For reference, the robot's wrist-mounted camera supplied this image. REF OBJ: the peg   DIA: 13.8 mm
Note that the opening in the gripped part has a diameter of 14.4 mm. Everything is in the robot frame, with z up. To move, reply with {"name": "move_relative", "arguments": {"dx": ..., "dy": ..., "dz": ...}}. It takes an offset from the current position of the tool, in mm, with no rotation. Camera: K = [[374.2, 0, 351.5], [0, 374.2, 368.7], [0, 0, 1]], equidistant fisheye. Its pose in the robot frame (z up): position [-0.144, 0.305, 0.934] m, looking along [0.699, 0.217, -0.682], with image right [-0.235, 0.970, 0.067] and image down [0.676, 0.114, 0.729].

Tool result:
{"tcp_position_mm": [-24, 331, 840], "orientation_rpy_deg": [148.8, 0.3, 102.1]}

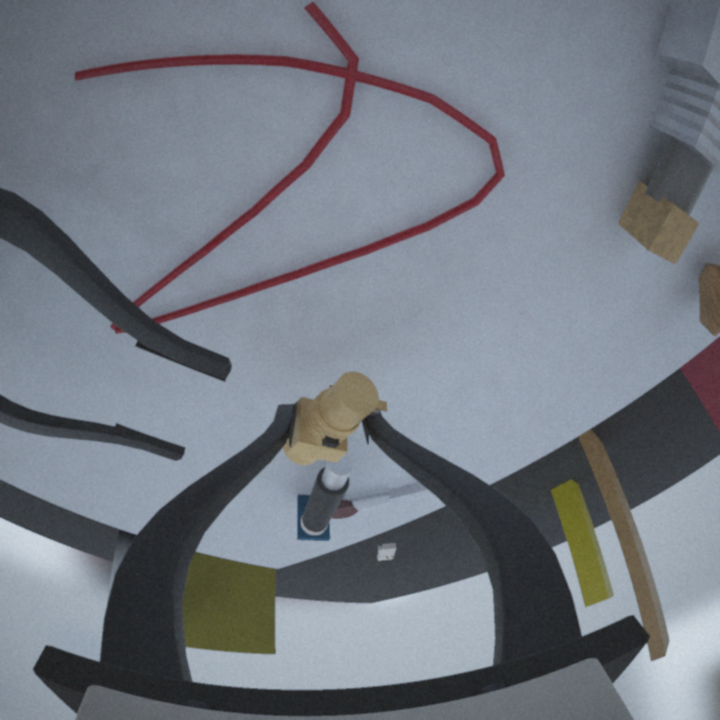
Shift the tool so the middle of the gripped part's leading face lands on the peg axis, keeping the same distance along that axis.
{"name": "move_relative", "arguments": {"dx": 0, "dy": 25, "dz": -9}}
